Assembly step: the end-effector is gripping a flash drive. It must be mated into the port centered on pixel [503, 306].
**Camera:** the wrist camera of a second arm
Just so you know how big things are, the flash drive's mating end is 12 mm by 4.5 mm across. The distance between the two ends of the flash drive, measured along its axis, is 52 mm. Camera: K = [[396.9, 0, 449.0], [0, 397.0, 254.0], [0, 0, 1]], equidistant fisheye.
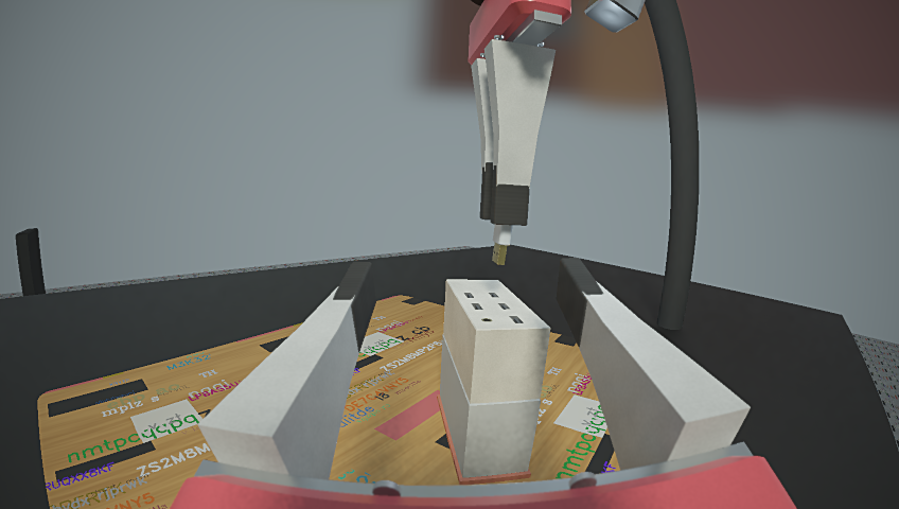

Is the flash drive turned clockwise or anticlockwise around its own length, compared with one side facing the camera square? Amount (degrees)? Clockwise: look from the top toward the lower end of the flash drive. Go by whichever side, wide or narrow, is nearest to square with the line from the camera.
anticlockwise, 17.4°

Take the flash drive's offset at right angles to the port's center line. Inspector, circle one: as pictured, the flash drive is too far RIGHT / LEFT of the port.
Left

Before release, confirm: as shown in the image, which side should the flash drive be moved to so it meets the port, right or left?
Right

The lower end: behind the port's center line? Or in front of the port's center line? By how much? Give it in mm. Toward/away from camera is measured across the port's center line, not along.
in front, 2 mm

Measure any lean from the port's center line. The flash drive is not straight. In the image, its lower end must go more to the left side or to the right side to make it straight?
right

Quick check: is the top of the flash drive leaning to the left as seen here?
No.
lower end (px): [498, 262]
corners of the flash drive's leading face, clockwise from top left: [491, 260], [498, 261], [504, 265], [497, 264]
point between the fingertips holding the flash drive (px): [502, 221]
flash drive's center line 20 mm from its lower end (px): [502, 229]
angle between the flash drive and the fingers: 4.2°
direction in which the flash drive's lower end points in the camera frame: [-0.12, 0.98, 0.17]
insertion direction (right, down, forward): [-0.05, 0.98, 0.18]
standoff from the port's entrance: 27 mm
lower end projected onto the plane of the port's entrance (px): [494, 306]
